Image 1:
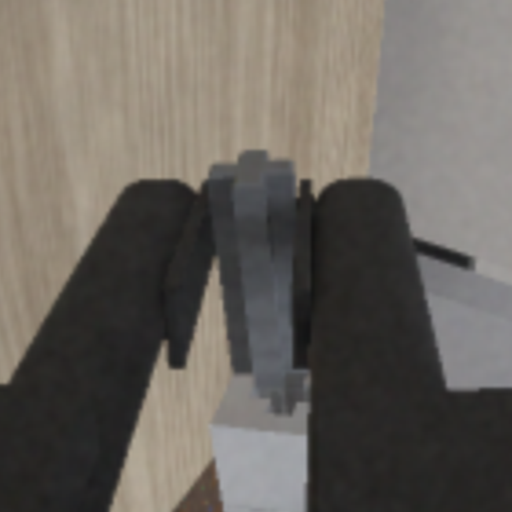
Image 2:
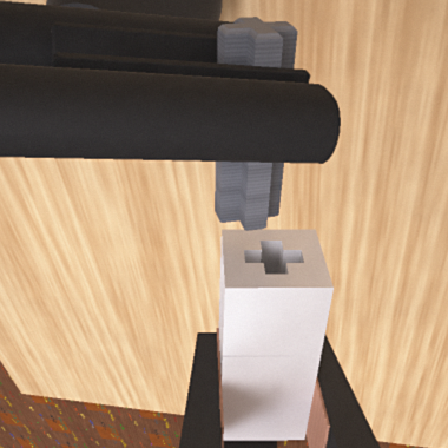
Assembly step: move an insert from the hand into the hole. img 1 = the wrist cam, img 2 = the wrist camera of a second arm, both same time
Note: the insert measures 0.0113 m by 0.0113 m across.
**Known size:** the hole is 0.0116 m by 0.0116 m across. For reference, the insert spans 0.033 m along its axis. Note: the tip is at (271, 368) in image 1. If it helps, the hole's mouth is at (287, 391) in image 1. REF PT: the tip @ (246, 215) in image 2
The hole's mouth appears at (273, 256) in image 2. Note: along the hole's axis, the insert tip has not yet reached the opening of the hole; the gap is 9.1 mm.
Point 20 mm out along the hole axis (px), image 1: (277, 286)
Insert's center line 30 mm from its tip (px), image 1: (252, 187)
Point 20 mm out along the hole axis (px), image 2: (283, 163)
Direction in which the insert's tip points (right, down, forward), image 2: [-0.01, 0.78, 0.62]
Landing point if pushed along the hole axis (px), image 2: (244, 255)
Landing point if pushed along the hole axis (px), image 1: (276, 414)
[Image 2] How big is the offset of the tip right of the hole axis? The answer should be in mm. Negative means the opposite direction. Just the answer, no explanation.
-5.9
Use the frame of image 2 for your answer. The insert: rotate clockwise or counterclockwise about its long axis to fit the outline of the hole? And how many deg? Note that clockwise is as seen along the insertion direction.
Clockwise, 13°
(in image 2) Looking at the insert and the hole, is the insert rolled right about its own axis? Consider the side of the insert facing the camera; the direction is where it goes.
Yes
